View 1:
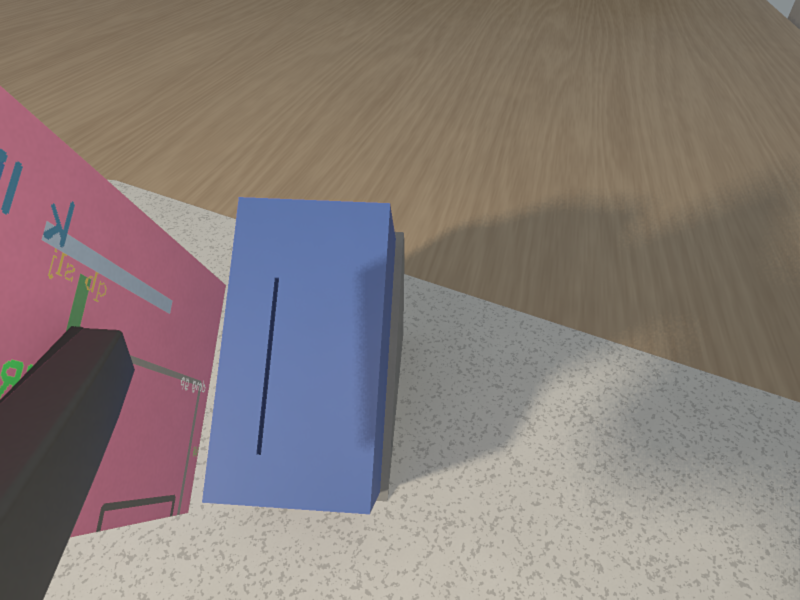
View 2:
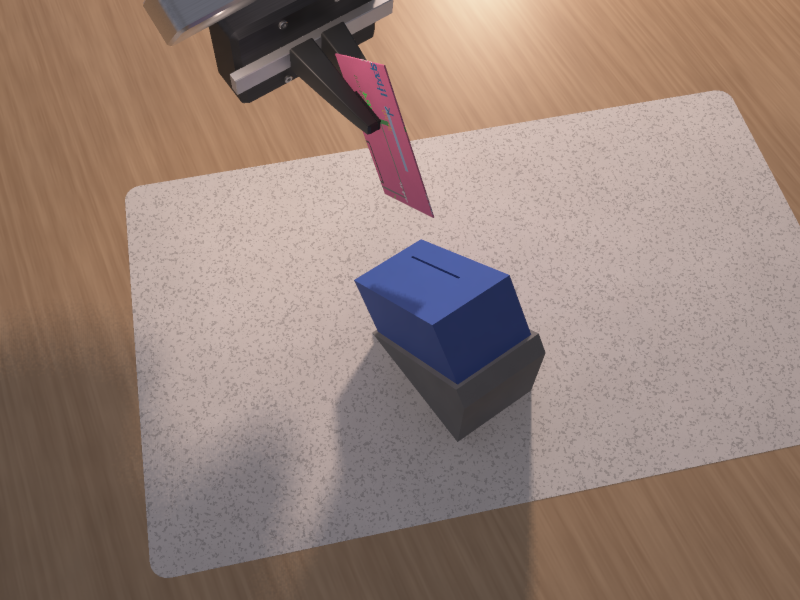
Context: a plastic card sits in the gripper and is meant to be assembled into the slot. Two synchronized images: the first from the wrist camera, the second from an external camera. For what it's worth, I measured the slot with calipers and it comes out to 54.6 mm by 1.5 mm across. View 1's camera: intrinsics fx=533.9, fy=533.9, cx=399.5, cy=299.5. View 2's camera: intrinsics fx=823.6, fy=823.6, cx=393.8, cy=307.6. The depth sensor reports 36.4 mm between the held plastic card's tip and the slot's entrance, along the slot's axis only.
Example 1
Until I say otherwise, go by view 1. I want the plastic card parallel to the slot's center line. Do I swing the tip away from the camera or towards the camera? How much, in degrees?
Away, 1 deg
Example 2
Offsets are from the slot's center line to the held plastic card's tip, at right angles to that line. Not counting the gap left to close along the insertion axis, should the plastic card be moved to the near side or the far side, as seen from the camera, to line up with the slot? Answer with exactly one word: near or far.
near
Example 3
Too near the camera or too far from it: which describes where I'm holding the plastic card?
Too far from it.
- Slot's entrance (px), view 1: (268, 363)
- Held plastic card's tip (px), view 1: (206, 392)
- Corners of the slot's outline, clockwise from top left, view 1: (274, 280), (278, 280), (261, 451), (256, 451)
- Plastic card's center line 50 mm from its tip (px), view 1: (75, 349)
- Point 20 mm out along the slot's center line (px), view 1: (247, 358)
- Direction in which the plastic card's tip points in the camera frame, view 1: [0.05, 0.29, 0.96]
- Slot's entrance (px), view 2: (434, 266)
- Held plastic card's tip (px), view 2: (408, 205)
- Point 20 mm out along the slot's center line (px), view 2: (422, 236)
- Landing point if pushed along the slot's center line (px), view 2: (431, 260)
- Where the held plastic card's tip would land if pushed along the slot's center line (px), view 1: (253, 394)
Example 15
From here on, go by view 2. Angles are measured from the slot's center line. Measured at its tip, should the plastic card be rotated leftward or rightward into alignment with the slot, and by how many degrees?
Rightward, 3°
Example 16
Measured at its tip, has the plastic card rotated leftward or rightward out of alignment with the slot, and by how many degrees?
Leftward, 3°
